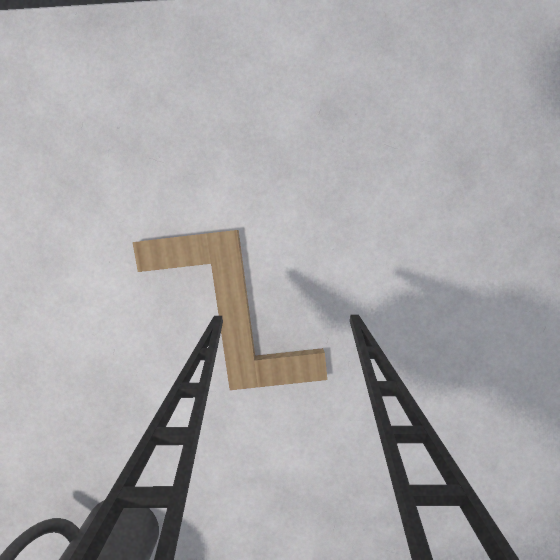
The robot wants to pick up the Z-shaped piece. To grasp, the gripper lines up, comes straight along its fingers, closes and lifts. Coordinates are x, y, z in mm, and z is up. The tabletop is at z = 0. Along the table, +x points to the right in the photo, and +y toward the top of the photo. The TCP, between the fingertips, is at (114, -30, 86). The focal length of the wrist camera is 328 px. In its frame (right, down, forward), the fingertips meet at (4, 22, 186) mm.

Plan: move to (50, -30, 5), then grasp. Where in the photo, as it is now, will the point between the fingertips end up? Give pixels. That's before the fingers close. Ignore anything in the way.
(206, 291)

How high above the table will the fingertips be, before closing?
5 mm

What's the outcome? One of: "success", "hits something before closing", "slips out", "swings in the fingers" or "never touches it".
success
